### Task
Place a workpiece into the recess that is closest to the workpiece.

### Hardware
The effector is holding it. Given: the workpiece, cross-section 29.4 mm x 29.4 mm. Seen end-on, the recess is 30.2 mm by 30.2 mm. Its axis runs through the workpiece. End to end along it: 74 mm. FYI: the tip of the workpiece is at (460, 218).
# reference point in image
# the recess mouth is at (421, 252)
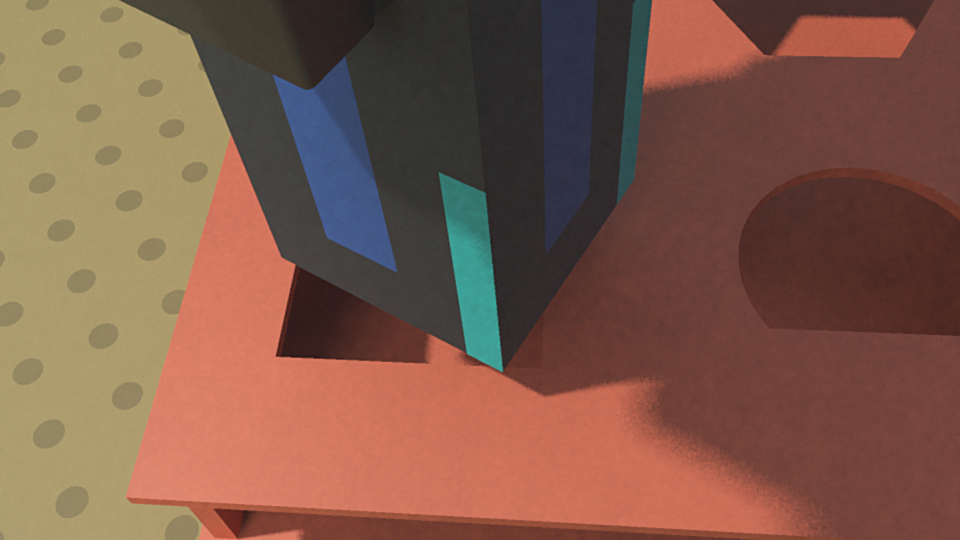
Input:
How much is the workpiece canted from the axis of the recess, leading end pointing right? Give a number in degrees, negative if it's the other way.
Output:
1
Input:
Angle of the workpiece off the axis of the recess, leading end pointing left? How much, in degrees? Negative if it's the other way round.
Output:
-1
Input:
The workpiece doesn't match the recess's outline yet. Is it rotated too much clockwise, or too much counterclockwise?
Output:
It's rotated too much clockwise.
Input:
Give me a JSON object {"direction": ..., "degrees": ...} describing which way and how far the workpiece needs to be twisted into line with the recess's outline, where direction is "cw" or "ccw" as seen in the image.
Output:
{"direction": "ccw", "degrees": 28}
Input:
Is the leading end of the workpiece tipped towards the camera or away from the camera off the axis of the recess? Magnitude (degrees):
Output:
Towards, 1°
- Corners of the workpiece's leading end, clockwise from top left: (426, 94), (634, 180), (502, 372), (281, 258)
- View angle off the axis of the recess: 35°
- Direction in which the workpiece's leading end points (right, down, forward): [0.07, 0.57, 0.82]
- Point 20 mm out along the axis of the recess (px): (402, 142)
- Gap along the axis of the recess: 0.7 cm
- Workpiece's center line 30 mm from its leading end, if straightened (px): (439, 15)
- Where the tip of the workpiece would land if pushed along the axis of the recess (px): (463, 251)
